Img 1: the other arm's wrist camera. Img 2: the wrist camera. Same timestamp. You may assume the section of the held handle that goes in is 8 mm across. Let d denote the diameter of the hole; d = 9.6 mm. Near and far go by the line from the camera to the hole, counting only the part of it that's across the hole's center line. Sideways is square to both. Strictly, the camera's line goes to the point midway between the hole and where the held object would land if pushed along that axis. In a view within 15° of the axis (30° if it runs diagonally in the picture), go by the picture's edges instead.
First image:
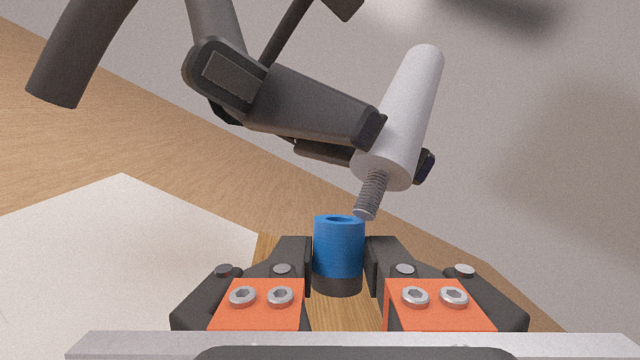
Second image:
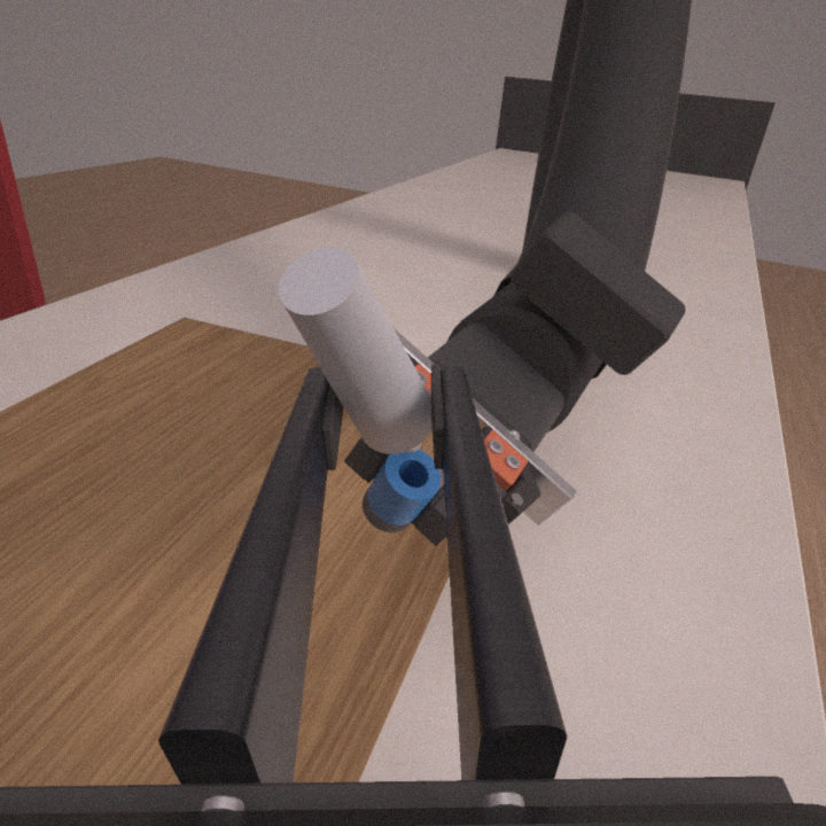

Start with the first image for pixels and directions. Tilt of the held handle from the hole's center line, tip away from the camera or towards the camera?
Towards

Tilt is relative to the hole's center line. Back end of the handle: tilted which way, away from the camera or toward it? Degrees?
Away from the camera, 30°

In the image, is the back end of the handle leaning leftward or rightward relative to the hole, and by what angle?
Rightward, 19°

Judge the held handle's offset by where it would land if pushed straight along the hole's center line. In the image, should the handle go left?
Yes

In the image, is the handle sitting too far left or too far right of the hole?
Right

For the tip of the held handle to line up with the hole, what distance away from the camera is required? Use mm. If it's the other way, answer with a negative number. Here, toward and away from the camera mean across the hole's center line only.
+5.5
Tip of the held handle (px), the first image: (362, 215)
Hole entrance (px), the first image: (339, 218)
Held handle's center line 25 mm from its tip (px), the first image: (386, 155)
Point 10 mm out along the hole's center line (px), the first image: (340, 190)
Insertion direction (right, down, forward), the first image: [-0.04, 1.00, 0.05]
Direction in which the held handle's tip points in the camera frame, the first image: [-0.41, 0.82, -0.39]
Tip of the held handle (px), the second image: (410, 441)
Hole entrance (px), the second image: (413, 472)
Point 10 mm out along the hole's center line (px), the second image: (425, 456)
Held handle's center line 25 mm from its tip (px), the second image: (388, 403)
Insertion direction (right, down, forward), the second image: [-0.35, 0.55, 0.76]
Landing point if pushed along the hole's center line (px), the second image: (407, 445)
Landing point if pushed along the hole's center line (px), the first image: (362, 223)
